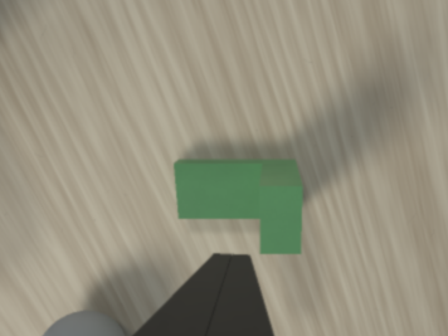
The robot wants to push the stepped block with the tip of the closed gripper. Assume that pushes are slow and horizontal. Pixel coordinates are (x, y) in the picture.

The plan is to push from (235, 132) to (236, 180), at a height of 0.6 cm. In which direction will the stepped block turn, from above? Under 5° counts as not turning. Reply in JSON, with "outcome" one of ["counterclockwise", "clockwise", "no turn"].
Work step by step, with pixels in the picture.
In the picture, it goes mostly down.
The center of mass is at (258, 196). Projected to the push's height, it's at (259, 189).
The push's line passes left of the center of mass.
Pushing down, left of the center of mass, turns it counterclockwise.
Answer: {"outcome": "counterclockwise"}
